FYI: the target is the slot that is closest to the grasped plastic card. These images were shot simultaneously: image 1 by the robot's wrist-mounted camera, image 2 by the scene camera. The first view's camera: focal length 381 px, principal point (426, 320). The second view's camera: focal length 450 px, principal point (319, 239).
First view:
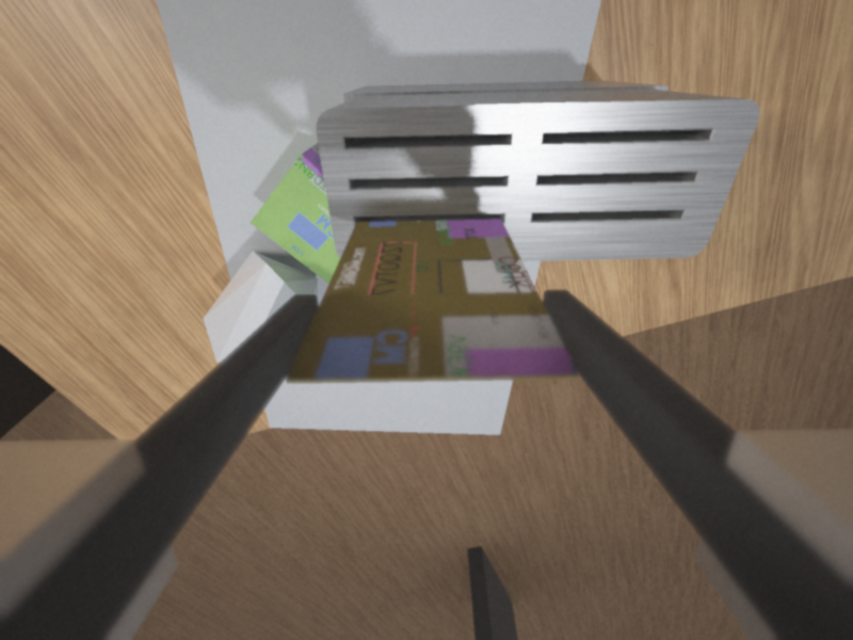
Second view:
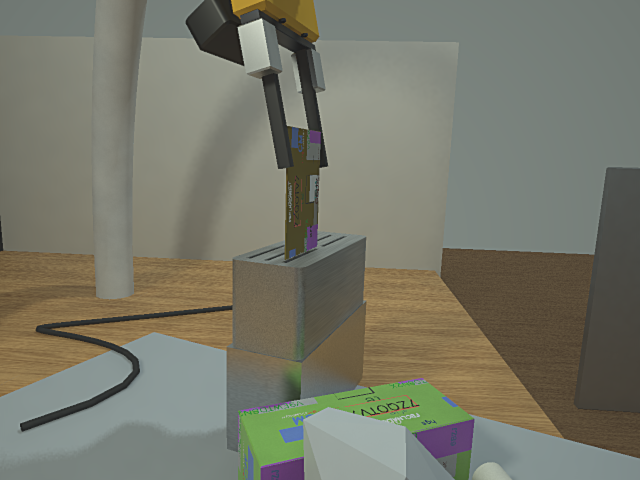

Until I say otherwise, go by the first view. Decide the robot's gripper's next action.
It's lined up and straight, so push it straight in.
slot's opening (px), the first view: (429, 219)
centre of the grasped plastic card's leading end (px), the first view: (428, 221)
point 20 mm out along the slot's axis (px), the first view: (429, 240)
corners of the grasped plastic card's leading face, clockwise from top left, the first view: (360, 221), (497, 219), (497, 221), (360, 224)
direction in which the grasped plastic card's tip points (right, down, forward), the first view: [0.00, -0.55, 0.83]
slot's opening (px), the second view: (301, 254)
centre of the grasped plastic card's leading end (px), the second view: (302, 252)
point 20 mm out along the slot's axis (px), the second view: (302, 227)
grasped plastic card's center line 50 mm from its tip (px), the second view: (303, 182)
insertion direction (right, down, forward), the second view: [-0.03, 0.98, 0.17]
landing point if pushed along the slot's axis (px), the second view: (302, 254)
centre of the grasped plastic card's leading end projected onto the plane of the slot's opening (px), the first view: (428, 220)
